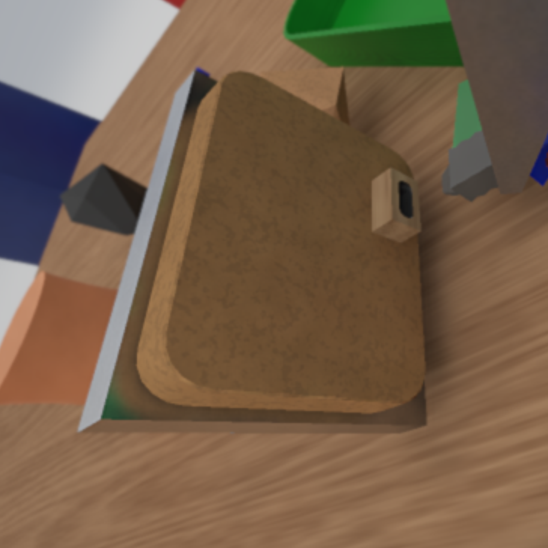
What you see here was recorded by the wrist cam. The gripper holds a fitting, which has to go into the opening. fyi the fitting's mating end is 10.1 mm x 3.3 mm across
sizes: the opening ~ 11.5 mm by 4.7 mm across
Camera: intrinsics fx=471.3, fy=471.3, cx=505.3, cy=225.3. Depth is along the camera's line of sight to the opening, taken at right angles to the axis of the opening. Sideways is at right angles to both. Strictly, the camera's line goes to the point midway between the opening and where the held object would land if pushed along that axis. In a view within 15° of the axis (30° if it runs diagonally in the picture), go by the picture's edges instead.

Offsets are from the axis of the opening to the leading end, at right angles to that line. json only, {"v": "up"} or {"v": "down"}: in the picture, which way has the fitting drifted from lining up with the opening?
{"v": "down"}

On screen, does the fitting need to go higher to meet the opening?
Yes

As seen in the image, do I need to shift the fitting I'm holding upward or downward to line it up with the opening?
upward

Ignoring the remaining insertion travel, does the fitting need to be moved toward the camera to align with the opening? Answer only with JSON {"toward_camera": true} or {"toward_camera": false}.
{"toward_camera": true}

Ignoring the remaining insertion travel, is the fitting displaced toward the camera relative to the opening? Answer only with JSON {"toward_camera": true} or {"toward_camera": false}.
{"toward_camera": false}
